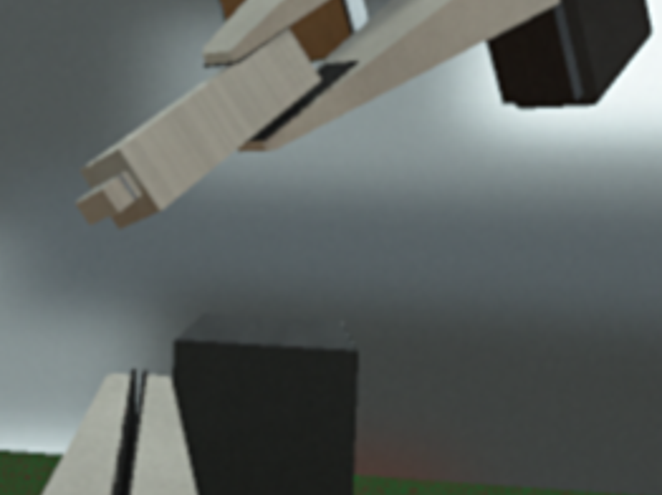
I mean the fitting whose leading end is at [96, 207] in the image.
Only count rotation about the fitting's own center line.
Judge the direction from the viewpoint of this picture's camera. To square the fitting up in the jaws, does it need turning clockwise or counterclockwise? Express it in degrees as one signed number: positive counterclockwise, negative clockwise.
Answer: -18
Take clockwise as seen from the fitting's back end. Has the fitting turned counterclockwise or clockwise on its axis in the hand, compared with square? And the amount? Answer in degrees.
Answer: 18 deg clockwise
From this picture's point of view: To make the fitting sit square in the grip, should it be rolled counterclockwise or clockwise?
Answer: Clockwise
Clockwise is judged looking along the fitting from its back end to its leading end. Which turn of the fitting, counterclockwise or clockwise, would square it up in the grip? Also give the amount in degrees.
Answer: 18 deg counterclockwise
